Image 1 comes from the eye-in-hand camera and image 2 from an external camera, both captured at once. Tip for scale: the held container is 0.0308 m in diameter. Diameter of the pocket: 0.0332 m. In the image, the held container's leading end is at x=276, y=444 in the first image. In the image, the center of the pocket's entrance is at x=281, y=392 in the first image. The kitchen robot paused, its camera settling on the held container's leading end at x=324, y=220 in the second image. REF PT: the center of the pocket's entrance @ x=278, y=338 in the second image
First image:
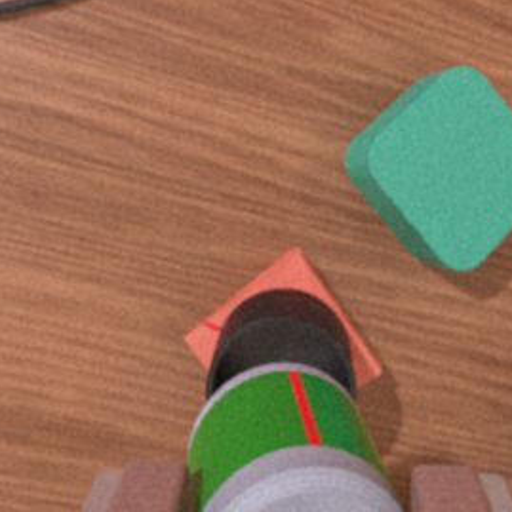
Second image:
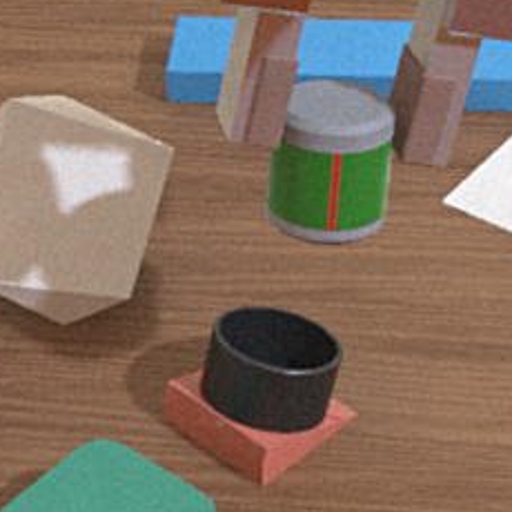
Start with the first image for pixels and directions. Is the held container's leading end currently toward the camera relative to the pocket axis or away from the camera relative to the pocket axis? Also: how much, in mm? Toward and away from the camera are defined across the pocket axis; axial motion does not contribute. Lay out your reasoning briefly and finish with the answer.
The first image: leading end at x=276, y=444, pocket at x=281, y=392
The second image: leading end at x=324, y=220, pocket at x=278, y=338
Let g be the gap along the axis, d the offset away from the first image's camera, and s the offset to the right in the first image
s ≈ -0.4 mm
In the first image it looks 8.3 mm out along the axis: 0.46 g + 0.89 d = 8.3
In the second image it looks 32.4 mm out along the axis: 0.89 g + 0.45 d - 0.13 s = 32.4
Solving: g = 42.8 mm, d = -12.8 mm
Answer: 12.8 mm toward
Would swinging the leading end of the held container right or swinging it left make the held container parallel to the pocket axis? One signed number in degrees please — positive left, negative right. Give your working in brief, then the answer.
Leading end at x=276, y=444
10 mm back along its center line: x=283, y=480
If it were straight, that would be at x=274, y=481
The difference has a component of 9.8 px right
At about 6.22 px/mm, that's 9.8 / 6.22 = 1.6 mm
Its tail end leans asin(1.6 / 10) = 9° that way, so its leading end points left
Answer: -9
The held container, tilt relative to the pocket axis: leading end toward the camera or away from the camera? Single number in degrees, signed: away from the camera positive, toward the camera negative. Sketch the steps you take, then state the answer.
If it were straight, the held container would be seen about 31° from end-on
It's seen about 31° from end-on
Its tail end leans 31 - 31 = 0°
Answer: 0
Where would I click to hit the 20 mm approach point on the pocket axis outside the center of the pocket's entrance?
x=278, y=441
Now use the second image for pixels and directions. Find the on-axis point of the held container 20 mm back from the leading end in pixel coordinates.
x=330, y=150
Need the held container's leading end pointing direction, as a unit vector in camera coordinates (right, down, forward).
[-0.02, 0.86, 0.51]
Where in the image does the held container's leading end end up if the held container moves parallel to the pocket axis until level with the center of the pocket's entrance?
x=287, y=363
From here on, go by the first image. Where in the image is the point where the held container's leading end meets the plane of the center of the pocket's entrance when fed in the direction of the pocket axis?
x=282, y=337
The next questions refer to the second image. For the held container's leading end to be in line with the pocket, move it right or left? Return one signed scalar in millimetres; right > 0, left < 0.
-4.0
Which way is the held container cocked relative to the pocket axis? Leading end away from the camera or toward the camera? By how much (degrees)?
3° away
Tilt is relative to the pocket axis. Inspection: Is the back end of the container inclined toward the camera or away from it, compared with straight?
The back end is inclined 3° toward the camera.
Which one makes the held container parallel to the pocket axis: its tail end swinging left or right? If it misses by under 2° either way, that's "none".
right
